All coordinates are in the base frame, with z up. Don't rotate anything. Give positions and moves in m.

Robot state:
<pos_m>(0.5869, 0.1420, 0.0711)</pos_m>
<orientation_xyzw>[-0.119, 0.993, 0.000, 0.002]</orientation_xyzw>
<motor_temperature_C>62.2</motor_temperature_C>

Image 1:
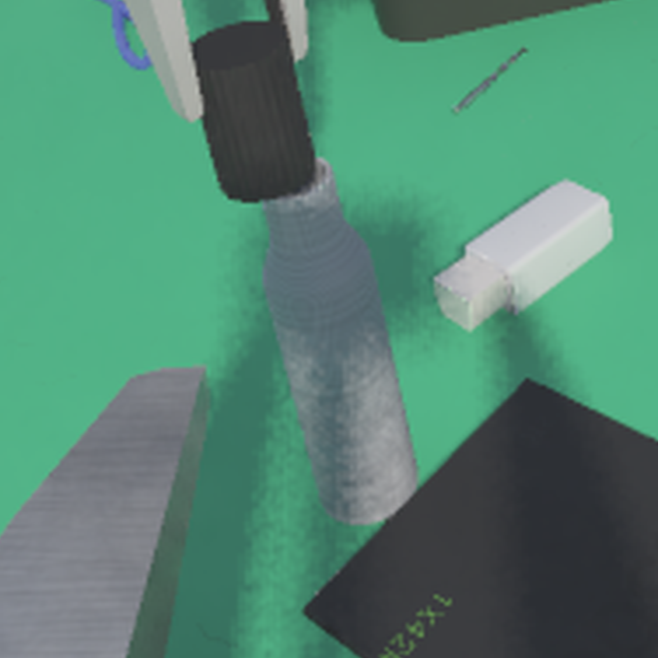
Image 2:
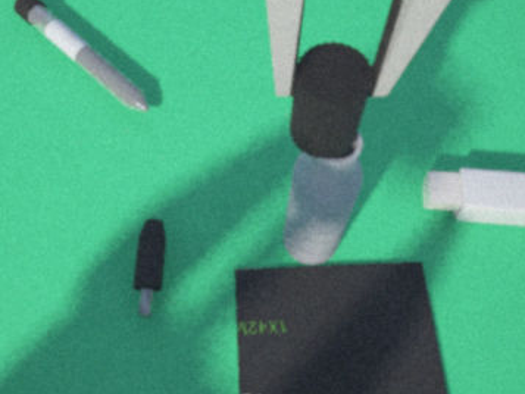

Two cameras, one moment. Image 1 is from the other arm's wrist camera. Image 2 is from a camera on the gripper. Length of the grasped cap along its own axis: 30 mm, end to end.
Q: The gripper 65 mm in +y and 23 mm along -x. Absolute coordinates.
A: (0.5639, 0.2070, 0.0711)
